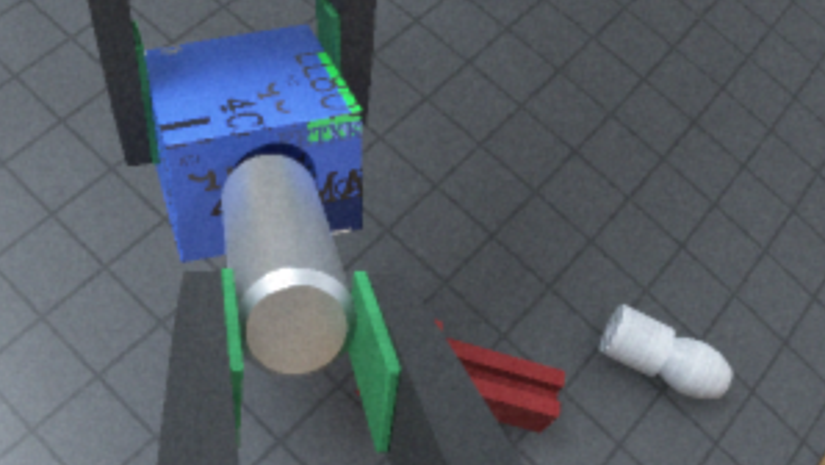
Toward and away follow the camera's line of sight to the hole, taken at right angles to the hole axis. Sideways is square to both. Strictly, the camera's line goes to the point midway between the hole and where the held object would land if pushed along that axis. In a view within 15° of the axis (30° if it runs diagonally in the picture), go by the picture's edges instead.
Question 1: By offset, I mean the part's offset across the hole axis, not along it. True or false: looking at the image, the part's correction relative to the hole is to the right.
True

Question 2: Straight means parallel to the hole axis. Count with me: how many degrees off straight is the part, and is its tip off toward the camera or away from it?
15 degrees, away from the camera.

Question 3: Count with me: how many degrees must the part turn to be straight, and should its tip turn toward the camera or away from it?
15 degrees, toward the camera.

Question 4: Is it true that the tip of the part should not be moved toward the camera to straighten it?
No

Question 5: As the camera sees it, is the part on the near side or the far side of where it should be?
the near side

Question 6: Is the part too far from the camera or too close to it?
Too close to the camera, by 6 mm.

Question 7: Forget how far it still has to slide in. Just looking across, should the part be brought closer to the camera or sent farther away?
farther away

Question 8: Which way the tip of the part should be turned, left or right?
It should be turned to the left.

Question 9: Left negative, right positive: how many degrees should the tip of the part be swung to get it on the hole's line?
-4°
